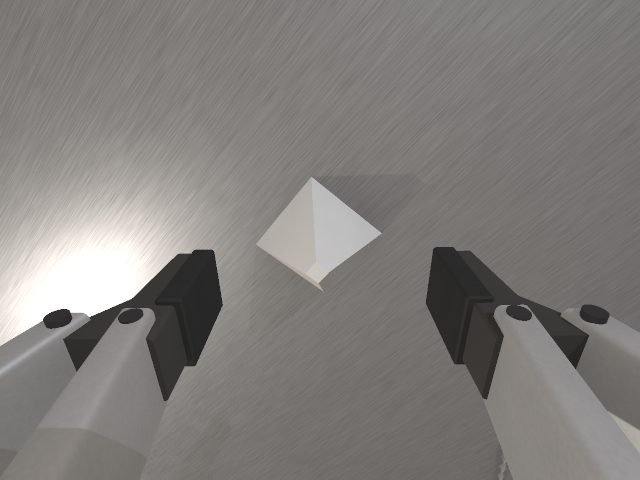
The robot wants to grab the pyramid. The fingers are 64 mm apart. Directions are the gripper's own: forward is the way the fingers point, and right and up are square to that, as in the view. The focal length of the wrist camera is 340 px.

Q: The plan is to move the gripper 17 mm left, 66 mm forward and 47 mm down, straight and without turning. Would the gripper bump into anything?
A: No.
